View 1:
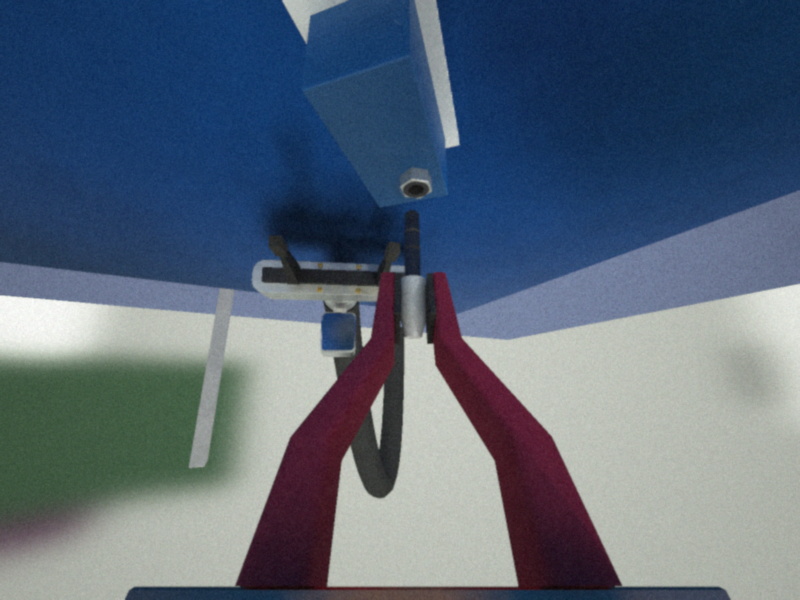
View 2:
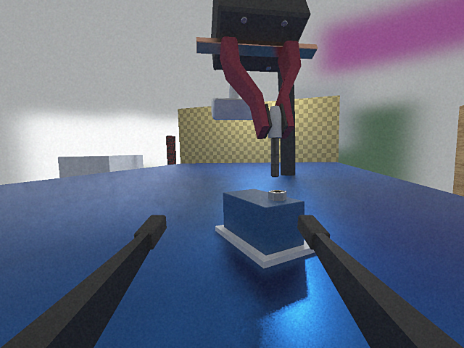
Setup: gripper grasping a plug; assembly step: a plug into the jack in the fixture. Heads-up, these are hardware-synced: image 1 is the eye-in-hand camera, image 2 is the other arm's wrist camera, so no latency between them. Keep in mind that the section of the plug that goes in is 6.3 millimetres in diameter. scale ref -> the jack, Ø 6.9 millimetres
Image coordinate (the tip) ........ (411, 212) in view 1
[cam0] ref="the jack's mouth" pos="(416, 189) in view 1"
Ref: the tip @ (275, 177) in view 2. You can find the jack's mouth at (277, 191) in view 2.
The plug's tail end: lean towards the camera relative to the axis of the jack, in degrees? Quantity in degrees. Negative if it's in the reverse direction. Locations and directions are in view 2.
0
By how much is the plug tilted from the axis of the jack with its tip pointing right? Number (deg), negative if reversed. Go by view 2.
0
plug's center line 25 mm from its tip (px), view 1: (412, 268)
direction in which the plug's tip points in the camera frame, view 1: [0.00, -0.96, 0.28]
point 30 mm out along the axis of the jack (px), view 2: (277, 152)
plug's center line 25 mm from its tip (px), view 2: (274, 144)
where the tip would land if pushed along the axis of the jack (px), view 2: (275, 191)
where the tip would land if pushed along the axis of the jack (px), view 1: (411, 189)
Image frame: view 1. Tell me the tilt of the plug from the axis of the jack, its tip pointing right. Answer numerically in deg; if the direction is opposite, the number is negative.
0
